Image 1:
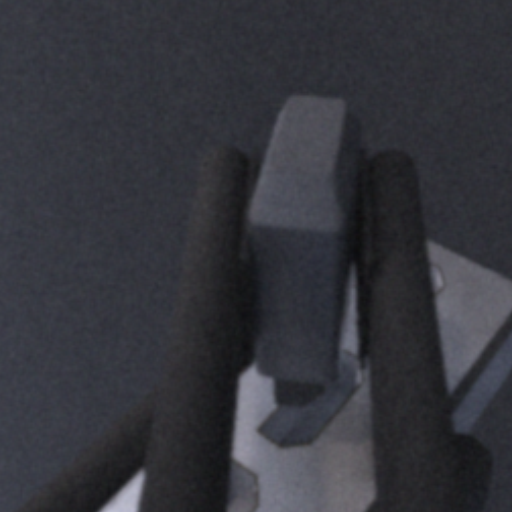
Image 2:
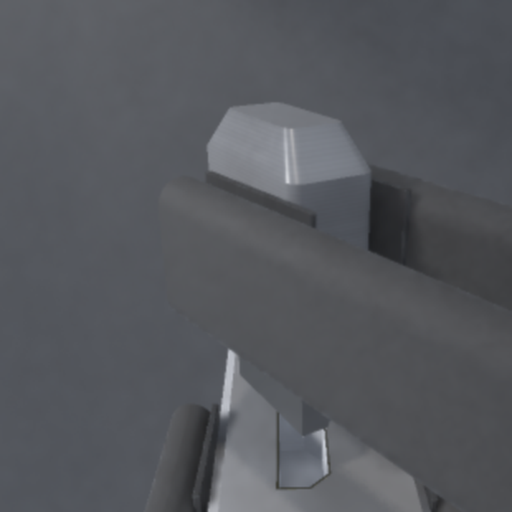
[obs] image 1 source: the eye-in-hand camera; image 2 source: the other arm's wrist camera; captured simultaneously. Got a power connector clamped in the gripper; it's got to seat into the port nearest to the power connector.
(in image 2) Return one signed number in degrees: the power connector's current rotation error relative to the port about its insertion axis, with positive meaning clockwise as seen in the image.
-29

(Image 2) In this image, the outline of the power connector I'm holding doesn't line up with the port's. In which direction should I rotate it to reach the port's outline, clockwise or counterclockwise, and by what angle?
Clockwise, 29°.

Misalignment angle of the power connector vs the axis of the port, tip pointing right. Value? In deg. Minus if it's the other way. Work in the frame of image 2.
0
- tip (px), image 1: (308, 353)
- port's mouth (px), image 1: (317, 398)
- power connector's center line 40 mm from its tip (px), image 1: (309, 175)
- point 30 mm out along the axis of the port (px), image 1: (321, 280)
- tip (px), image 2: (289, 398)
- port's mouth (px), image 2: (302, 445)
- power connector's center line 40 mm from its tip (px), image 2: (284, 170)
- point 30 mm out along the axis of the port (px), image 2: (301, 296)
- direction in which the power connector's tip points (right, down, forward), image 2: [0.00, 0.88, 0.48]
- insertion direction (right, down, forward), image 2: [-0.01, 0.88, 0.48]
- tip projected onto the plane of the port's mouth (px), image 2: (289, 446)
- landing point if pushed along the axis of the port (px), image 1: (307, 392)

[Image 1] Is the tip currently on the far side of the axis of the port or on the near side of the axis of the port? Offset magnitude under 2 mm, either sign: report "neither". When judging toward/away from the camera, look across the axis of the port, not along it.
neither
